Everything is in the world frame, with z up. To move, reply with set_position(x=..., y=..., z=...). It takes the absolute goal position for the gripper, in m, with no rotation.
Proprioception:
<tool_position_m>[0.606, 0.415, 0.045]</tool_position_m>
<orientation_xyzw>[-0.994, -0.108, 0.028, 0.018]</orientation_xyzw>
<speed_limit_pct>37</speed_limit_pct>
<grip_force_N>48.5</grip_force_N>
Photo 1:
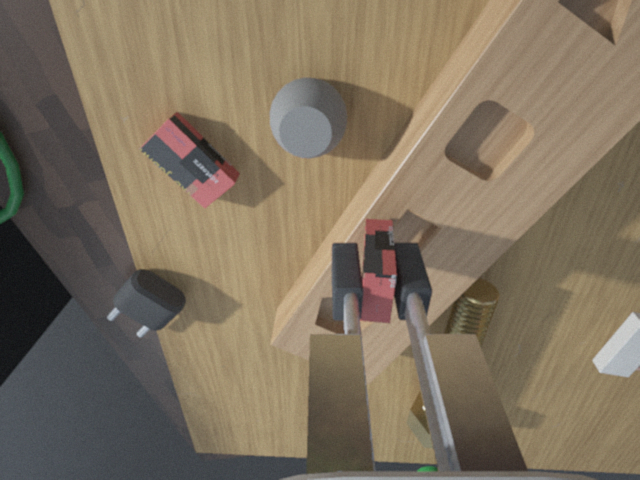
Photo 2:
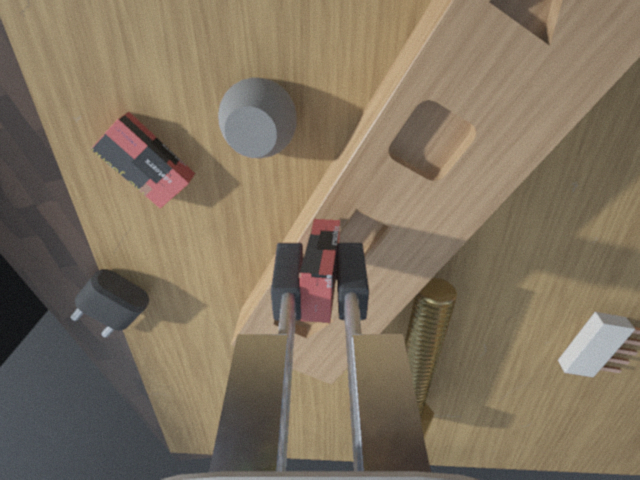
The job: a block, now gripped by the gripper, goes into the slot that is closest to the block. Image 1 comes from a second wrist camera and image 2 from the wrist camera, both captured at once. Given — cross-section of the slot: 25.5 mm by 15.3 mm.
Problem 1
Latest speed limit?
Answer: 37%
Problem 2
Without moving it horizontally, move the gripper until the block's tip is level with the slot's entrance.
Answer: set_position(x=0.606, y=0.415, z=0.040)
